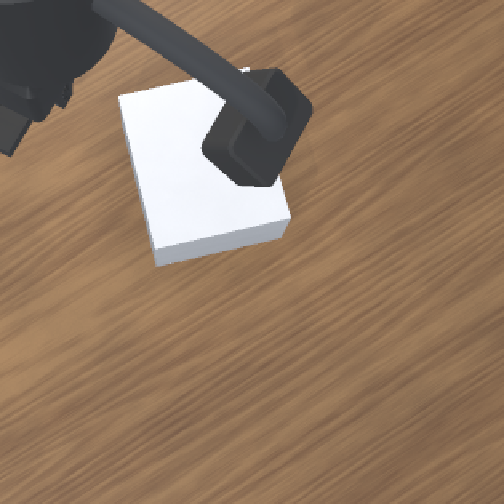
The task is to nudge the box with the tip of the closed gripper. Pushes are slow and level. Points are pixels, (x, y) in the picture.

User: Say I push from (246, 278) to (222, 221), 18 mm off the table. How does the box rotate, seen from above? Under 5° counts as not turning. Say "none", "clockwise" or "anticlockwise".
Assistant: none
